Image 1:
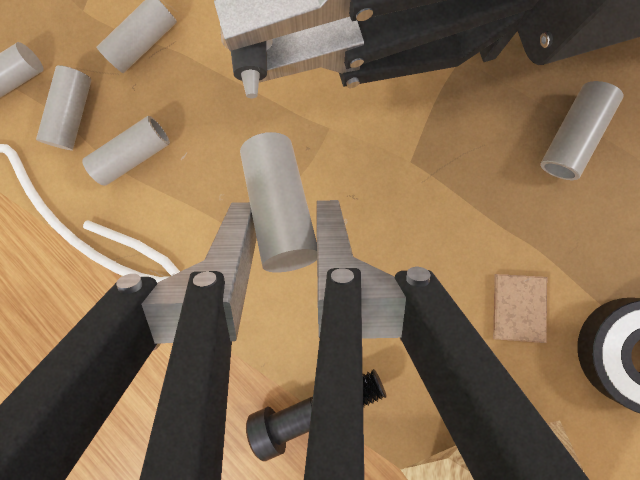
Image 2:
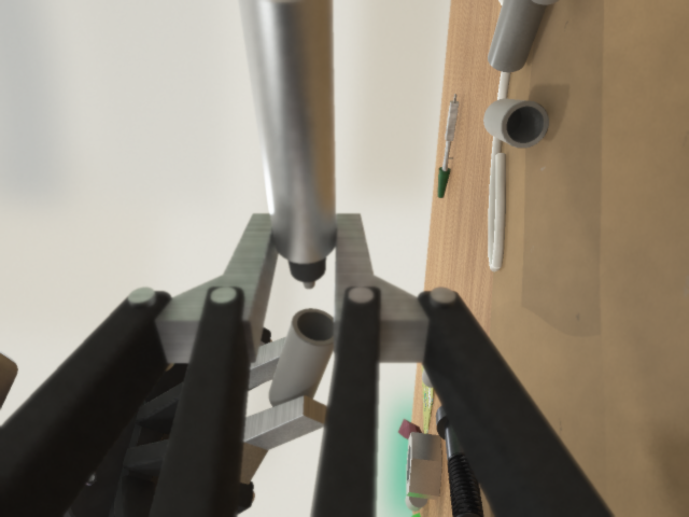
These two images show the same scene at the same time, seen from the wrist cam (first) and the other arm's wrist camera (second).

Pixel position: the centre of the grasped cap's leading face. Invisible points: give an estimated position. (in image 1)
[266, 148]

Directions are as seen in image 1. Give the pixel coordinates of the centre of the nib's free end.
[251, 95]

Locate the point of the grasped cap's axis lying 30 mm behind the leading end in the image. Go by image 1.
[287, 243]

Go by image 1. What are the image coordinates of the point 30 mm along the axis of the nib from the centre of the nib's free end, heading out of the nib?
[258, 199]

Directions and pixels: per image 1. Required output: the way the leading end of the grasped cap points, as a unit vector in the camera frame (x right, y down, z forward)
[-0.23, -0.90, 0.38]

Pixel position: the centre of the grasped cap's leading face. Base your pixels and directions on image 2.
[316, 325]

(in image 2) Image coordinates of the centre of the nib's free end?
[309, 284]

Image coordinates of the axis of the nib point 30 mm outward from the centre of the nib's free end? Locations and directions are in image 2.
[314, 345]

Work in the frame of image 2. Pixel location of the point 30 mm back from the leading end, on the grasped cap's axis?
[293, 387]

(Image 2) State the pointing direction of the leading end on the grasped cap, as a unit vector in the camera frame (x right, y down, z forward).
[0.28, -0.77, -0.57]

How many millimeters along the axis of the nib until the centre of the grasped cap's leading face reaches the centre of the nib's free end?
15.2 mm

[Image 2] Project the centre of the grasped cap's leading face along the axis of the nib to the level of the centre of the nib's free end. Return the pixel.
[313, 293]

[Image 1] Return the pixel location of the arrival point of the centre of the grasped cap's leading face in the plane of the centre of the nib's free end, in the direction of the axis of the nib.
[262, 97]

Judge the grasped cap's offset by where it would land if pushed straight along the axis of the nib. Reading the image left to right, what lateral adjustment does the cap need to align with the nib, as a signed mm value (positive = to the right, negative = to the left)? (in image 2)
-1.1 mm

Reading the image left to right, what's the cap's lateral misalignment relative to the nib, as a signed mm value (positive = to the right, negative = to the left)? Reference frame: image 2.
+1.1 mm

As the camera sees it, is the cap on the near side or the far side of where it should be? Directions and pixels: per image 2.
the near side

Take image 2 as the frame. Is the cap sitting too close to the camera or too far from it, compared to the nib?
Too close

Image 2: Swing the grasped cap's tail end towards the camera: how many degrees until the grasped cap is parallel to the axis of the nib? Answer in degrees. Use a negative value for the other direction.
-7

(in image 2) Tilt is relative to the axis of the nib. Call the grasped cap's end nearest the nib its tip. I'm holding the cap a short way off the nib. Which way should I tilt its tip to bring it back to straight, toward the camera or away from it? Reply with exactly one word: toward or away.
toward
